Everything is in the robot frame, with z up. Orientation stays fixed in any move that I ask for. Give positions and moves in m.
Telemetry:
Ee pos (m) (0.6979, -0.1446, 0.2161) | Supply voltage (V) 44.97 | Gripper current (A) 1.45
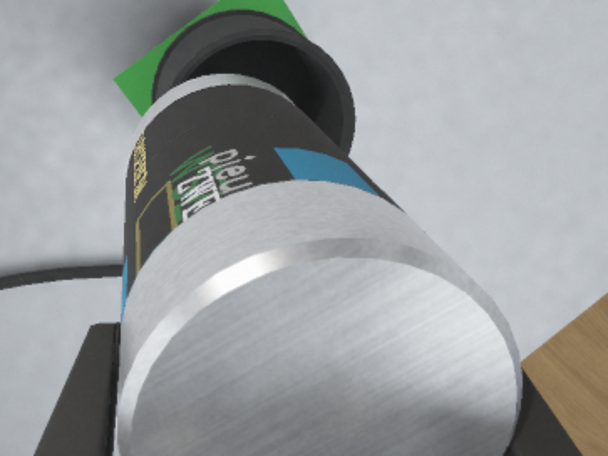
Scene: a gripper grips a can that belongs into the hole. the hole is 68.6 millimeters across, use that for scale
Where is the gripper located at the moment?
(0.6979, -0.1446, 0.2161)
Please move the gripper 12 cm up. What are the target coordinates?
(0.6979, -0.1446, 0.3361)
